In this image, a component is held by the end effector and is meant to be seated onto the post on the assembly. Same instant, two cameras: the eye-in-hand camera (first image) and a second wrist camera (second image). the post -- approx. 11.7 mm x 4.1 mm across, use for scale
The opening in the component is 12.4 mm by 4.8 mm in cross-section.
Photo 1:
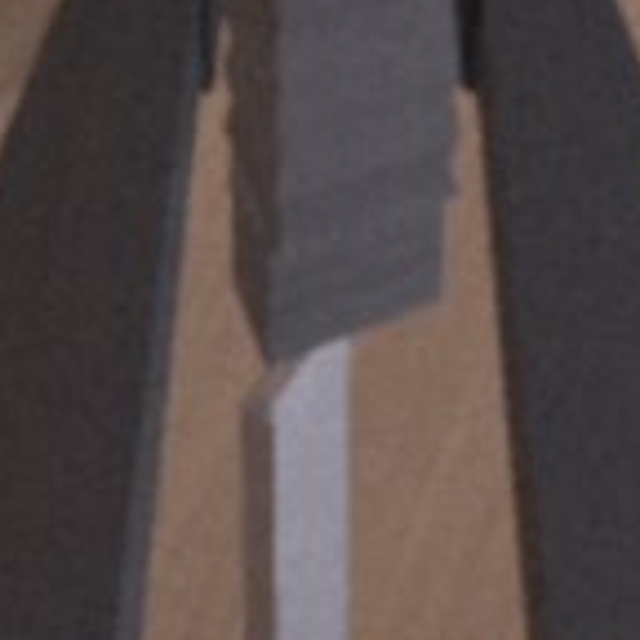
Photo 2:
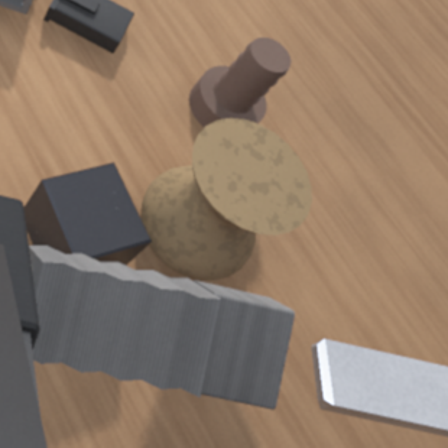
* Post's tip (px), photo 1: [295, 358]
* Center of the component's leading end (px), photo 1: [337, 289]
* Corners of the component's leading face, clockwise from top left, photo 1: [229, 278], [402, 214], [446, 301], [265, 372]
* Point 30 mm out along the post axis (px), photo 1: [293, 109]
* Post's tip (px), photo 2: [317, 372]
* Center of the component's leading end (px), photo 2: [272, 351]
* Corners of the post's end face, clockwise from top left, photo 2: [311, 347], [317, 344], [324, 399], [317, 401]
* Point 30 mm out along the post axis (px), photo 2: [165, 338]
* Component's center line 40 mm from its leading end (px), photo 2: [59, 304]
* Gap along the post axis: 11.7 mm
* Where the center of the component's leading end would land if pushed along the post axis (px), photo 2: [332, 365]
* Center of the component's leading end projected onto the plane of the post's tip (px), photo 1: [336, 383]

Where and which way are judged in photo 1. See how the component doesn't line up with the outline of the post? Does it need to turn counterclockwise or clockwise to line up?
counterclockwise

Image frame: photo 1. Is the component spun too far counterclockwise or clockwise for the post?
Clockwise

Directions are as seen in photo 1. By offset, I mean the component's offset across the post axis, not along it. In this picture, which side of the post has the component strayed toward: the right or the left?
It has strayed toward the right.

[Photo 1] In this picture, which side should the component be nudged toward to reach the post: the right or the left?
It should be nudged toward the left.

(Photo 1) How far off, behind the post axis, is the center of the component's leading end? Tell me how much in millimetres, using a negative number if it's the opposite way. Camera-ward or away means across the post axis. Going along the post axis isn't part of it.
-2.5

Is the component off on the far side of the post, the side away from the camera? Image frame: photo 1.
No

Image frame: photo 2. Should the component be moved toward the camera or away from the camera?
away from the camera

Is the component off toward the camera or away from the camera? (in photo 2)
toward the camera
